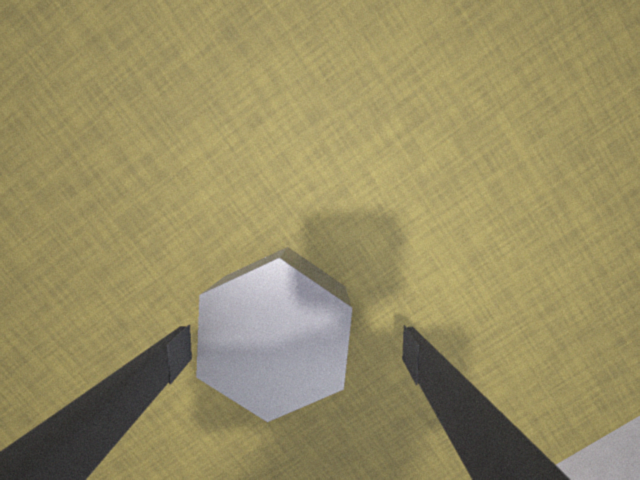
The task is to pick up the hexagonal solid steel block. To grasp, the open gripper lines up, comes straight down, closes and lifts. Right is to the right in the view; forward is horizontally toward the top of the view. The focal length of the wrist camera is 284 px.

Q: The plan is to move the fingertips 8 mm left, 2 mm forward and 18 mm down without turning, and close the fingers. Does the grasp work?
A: Yes.

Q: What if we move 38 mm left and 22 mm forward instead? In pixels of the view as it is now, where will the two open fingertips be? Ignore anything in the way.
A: (103, 295) and (319, 296)

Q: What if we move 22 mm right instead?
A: (240, 341) and (451, 342)

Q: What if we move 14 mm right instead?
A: (221, 341) and (433, 342)

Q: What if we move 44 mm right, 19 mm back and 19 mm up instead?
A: (284, 410) and (526, 410)
